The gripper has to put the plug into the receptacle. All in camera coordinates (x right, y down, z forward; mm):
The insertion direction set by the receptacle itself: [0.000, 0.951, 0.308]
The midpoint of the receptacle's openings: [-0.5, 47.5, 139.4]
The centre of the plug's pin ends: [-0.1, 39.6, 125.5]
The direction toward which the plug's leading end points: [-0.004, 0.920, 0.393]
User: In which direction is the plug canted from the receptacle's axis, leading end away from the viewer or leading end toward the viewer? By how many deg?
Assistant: Away, 5 deg

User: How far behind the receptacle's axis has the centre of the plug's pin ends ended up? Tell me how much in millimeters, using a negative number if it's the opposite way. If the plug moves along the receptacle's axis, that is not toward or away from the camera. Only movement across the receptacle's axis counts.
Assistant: -10.7

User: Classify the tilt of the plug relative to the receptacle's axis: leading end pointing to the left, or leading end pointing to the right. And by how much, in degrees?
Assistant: 0 deg

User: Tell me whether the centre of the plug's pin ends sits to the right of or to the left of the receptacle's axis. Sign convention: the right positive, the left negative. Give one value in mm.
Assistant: 0.4
